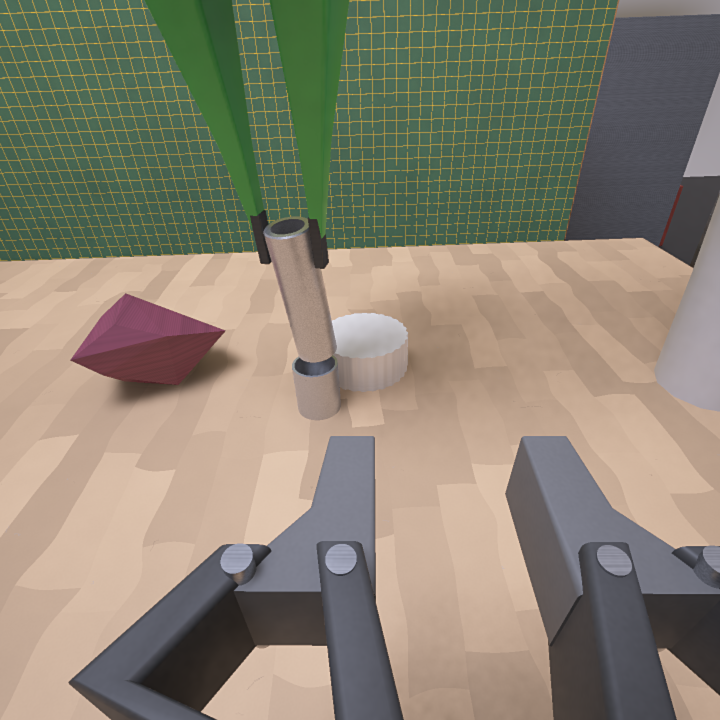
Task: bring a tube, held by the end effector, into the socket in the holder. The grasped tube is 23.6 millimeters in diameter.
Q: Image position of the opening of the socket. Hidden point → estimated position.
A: (314, 363)

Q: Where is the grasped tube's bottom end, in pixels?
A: (317, 349)

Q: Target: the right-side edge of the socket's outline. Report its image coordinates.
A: (335, 361)

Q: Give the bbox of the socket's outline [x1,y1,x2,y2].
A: [294, 352, 335, 375]

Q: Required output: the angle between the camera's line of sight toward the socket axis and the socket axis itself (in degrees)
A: 56°

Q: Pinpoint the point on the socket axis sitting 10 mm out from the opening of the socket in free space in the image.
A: (313, 349)

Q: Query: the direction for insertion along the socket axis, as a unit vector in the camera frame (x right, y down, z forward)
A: [0.03, 0.83, 0.56]

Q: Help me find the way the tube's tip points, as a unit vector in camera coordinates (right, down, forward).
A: [0.11, 0.75, 0.66]

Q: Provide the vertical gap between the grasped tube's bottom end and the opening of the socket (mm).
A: 8.6 mm

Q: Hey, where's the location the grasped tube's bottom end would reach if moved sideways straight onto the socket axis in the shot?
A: (313, 351)

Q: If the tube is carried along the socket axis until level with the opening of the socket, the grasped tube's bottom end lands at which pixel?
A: (318, 361)

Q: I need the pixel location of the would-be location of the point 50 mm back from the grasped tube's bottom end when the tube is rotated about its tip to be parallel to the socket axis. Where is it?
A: (308, 269)

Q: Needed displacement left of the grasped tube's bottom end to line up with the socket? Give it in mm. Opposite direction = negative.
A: 2.5

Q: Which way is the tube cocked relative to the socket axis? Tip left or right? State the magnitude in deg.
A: right, 6°

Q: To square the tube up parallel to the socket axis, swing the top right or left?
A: right

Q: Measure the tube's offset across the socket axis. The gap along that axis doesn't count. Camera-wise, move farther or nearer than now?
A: Nearer

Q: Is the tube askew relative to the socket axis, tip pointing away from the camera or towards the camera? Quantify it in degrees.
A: away, 7°

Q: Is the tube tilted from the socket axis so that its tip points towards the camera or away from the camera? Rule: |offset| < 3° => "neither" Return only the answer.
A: away
